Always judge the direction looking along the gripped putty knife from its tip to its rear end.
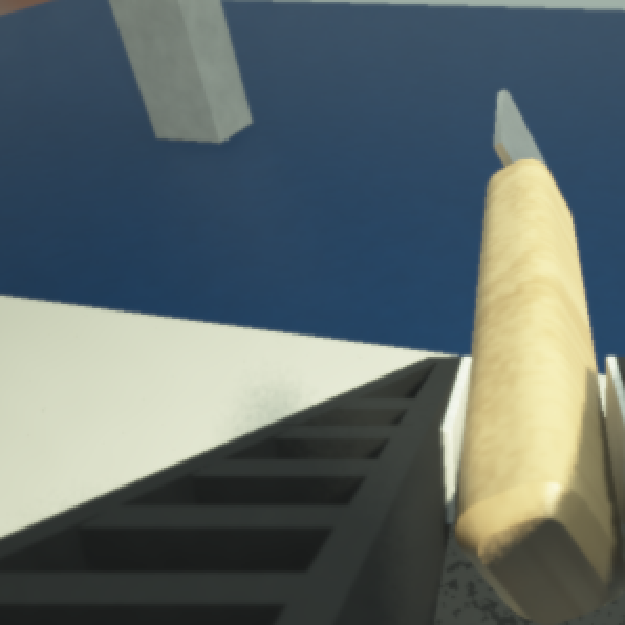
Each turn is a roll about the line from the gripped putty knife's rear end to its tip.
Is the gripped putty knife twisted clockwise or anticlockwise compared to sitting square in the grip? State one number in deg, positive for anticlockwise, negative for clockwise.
-27.6
